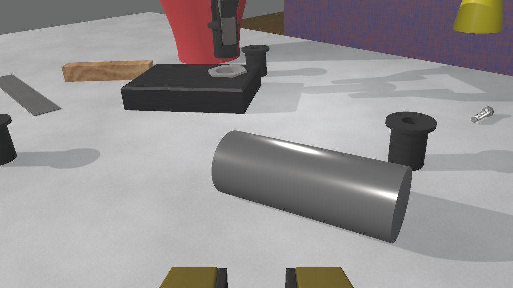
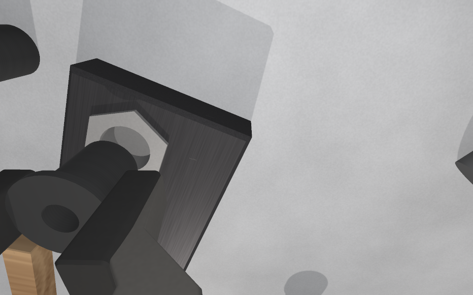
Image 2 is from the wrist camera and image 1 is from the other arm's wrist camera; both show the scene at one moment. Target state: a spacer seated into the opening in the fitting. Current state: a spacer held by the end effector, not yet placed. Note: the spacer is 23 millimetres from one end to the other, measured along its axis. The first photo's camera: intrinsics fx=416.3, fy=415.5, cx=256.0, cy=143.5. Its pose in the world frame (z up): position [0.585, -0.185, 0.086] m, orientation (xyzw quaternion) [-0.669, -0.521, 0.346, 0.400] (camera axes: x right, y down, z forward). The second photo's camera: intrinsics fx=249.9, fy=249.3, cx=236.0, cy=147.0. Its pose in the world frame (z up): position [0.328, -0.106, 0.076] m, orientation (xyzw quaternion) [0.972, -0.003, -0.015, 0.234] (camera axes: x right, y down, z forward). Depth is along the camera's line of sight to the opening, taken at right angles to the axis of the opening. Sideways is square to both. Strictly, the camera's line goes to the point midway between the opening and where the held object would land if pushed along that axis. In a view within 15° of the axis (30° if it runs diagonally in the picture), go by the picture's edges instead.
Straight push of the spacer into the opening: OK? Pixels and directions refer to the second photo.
Yes. It's lined up and straight, so guide it straight in.
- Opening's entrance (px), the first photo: x=227, y=70
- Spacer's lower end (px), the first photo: x=226, y=55
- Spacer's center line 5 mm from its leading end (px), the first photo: x=225, y=48
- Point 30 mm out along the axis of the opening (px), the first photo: x=224, y=28
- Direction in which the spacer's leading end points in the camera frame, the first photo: [0.04, 0.89, 0.44]
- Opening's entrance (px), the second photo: x=124, y=149
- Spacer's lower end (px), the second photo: x=109, y=165
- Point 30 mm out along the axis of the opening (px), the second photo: x=70, y=208
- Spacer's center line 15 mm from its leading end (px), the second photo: x=81, y=196
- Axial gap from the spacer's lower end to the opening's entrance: 11 mm
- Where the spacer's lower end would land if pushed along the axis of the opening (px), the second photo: x=124, y=149
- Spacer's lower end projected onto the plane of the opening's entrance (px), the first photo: x=227, y=70
